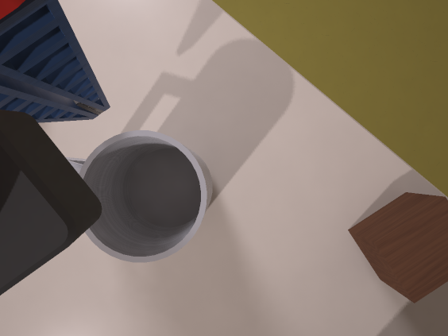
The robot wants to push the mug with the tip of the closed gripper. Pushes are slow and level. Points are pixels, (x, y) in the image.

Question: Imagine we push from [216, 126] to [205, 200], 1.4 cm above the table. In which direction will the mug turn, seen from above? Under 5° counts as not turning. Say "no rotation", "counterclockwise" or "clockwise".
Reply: clockwise

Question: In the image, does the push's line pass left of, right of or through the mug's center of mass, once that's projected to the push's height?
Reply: Right of it
